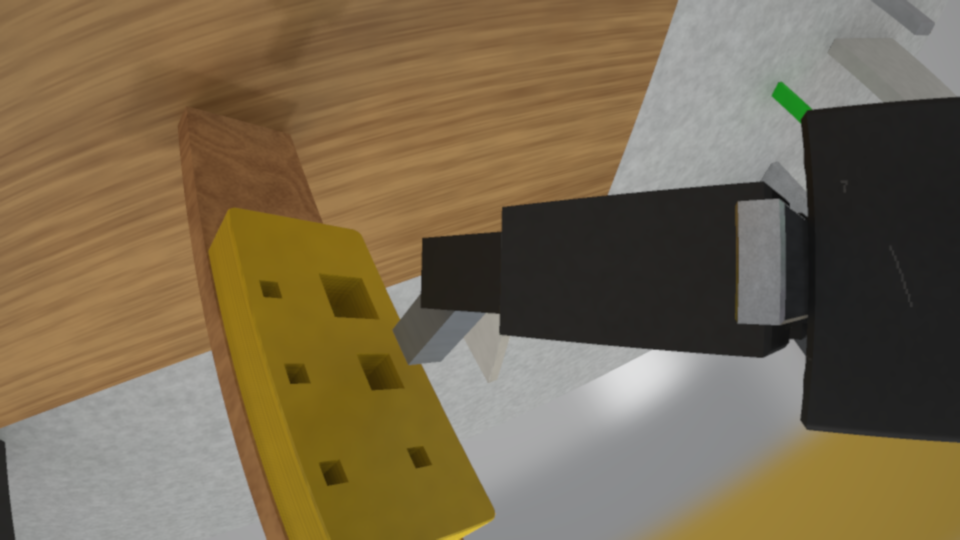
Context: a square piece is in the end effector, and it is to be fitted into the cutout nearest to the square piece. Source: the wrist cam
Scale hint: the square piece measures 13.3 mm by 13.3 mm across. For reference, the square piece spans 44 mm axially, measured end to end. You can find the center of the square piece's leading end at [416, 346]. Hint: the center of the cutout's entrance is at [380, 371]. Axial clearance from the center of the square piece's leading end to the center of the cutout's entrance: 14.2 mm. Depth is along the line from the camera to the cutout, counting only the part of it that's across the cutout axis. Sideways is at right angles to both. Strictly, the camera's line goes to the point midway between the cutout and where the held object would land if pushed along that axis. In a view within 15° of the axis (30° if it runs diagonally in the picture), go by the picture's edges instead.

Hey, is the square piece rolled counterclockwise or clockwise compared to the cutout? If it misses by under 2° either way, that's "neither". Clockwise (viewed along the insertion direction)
neither
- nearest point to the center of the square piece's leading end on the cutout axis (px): [403, 346]
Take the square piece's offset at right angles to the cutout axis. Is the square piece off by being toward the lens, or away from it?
Away from the lens, 4.8 mm.
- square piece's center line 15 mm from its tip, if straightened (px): [444, 317]
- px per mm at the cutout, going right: 3.1
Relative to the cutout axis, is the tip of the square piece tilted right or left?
right
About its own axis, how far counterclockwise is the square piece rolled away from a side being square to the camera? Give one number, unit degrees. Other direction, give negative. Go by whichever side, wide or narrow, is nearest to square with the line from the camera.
-34
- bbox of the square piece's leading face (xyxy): [392, 328, 440, 365]
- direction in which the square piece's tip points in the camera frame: [-0.55, 0.65, 0.53]
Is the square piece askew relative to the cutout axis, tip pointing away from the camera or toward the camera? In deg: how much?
away, 5°
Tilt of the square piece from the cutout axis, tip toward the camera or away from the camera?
away
